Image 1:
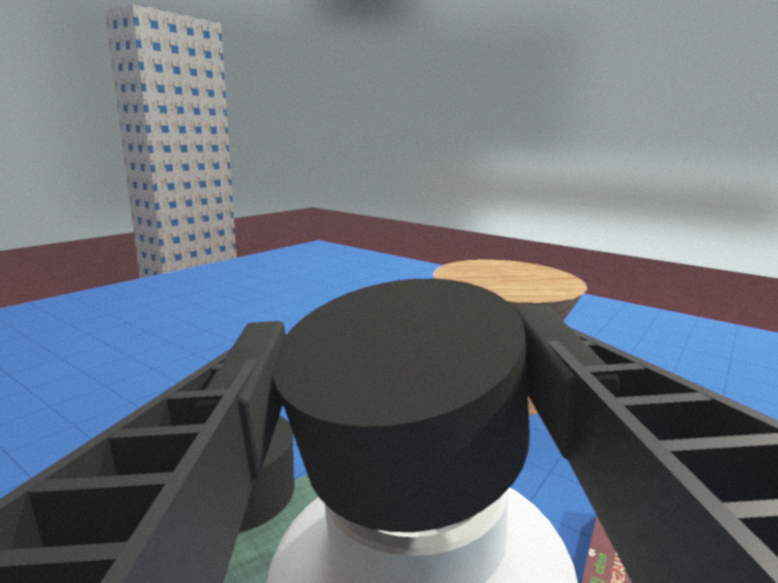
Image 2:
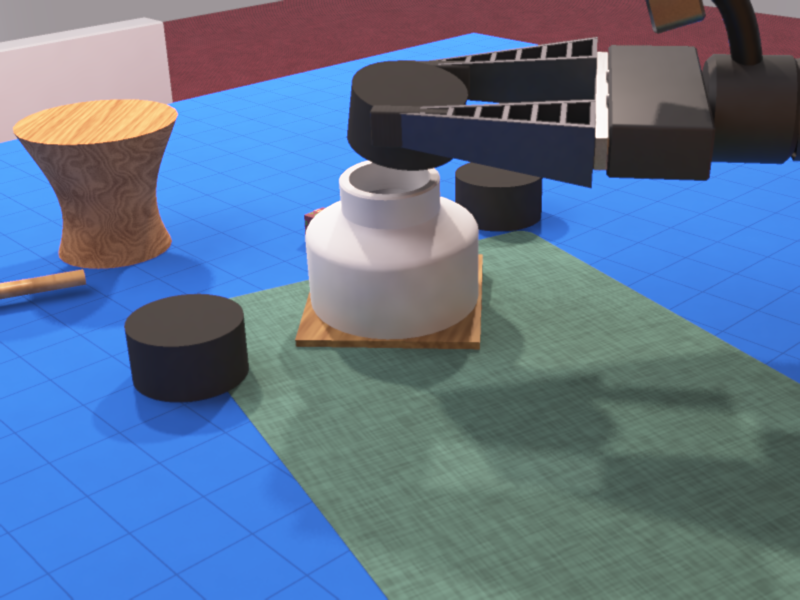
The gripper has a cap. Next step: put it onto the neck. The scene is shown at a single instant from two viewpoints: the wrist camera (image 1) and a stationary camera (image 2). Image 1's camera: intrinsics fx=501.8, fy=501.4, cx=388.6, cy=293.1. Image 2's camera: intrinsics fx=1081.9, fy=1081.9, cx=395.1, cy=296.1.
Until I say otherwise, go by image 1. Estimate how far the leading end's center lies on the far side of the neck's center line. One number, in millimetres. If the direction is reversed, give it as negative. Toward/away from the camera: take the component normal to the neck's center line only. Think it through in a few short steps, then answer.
Image 1: leading end at (414, 433), neck at (414, 478)
Image 2: leading end at (403, 140), neck at (389, 176)
Let g be the gap along the axis, d the offset away from image 1's camera, and s the offset to the right in image 1
s ≈ 0.6 mm
In image 1 it looks 10.8 mm out along the axis: 0.78 g + 0.63 d = 10.8
In image 2 it looks 7.6 mm across the axis (right is positive): -0.97 d + 0.23 s = 7.6
Solving: g = 20.1 mm, d = -7.7 mm
=> -7.7

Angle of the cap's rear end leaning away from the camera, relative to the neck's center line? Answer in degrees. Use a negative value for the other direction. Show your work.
If it were straight, the cap would be seen about 56° from end-on
It's seen about 46° from end-on
Its rear end leans 56 - 46 = 10° toward the camera, so its leading end points away from the camera
=> -10

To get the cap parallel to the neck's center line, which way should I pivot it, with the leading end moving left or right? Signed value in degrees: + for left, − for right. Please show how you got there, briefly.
Leading end at (414, 433)
30 mm back along its center line: (395, 337)
If it were straight, that would be at (409, 325)
The difference has a component of 14.1 px left
At about 4.27 px/mm, that's 14.1 / 4.27 = 3.3 mm
Its rear end leans asin(3.3 / 30) = 6° that way, so its leading end points right
=> 6
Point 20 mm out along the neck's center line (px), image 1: (411, 417)
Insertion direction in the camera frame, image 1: [0.06, 0.95, 0.32]
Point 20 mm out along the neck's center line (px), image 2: (387, 140)
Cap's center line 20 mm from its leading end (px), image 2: (407, 105)
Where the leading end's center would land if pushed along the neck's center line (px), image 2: (404, 177)
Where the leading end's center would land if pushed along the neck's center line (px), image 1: (417, 497)
